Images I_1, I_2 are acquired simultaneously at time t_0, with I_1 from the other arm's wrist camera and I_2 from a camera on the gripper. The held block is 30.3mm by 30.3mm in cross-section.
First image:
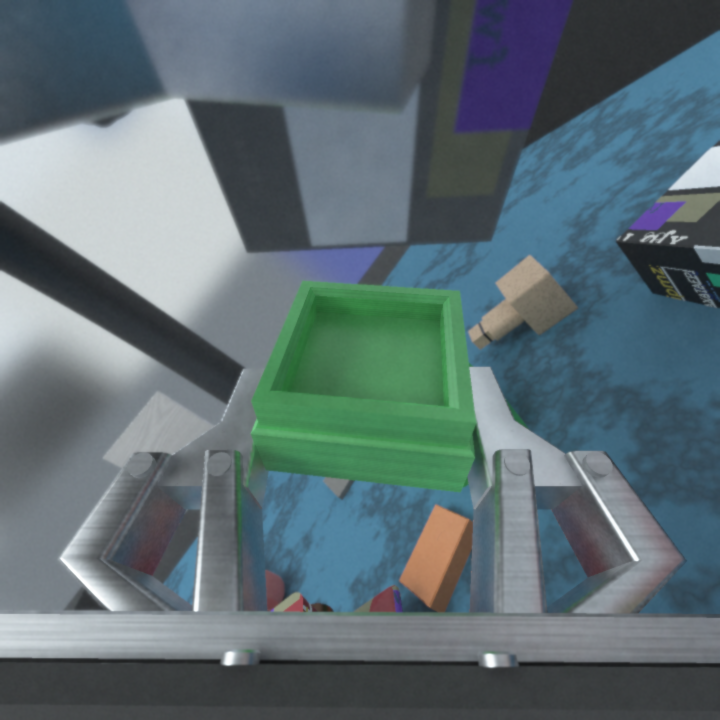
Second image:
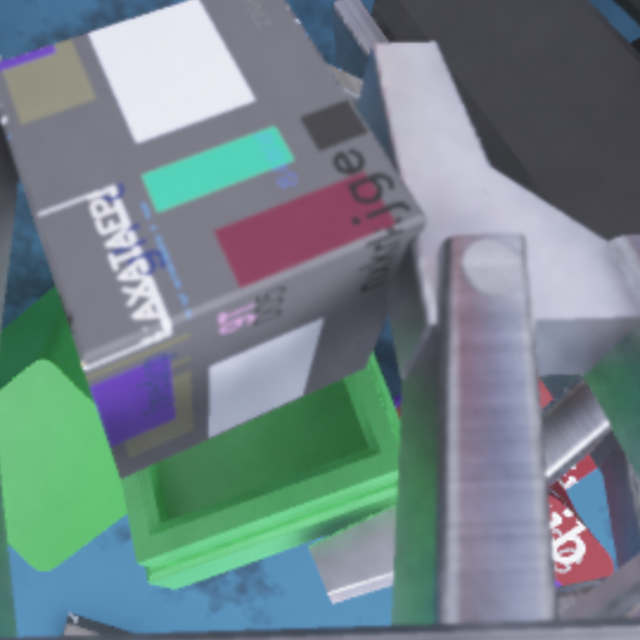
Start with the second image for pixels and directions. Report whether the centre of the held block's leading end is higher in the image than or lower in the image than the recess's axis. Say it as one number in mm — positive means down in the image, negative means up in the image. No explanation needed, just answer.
0.3
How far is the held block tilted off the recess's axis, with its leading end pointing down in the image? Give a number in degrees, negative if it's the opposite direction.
4
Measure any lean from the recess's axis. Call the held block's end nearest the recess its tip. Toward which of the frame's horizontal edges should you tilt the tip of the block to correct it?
Toward the top edge
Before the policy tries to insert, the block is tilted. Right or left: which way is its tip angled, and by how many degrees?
Left, 15 degrees
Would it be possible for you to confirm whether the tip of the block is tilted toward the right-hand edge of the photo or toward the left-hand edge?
It is tilted toward the left-hand edge.
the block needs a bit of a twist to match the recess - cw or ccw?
cw
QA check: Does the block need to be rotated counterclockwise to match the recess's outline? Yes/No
No
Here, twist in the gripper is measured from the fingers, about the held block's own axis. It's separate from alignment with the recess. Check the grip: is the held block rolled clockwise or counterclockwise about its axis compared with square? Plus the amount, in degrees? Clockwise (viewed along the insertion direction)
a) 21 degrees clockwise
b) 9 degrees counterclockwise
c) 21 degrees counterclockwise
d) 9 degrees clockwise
c
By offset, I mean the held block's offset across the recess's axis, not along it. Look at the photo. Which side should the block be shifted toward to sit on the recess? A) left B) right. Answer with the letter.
A
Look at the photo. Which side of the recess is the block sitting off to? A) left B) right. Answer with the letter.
B
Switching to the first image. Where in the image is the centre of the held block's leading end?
[364, 176]
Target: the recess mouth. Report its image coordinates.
[371, 337]
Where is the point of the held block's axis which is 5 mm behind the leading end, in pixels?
[363, 141]
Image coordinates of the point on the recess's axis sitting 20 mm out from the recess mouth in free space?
[373, 253]
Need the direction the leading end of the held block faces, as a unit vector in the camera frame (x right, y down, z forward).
[0.04, 0.51, 0.86]
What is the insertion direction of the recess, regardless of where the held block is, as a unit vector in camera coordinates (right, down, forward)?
[0.00, 0.71, 0.70]
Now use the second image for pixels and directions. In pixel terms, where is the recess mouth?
[229, 372]
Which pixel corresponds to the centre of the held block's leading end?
[195, 302]
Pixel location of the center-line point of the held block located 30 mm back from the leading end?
[191, 181]
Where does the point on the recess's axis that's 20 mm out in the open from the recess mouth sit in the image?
[196, 335]
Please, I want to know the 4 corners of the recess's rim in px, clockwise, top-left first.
[113, 310], [293, 242], [367, 445], [157, 521]
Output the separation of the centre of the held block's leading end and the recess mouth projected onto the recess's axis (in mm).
34.1 mm
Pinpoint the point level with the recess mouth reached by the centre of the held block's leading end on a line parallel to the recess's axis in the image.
[253, 373]
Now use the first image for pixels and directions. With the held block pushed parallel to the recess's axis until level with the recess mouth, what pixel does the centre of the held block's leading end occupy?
[364, 347]
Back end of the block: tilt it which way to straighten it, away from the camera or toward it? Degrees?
Away from the camera, 15°
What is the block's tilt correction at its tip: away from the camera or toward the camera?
The tip needs 15° toward the camera.
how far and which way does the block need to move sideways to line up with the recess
1.6 mm right
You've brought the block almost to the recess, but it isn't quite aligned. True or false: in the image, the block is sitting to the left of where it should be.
True
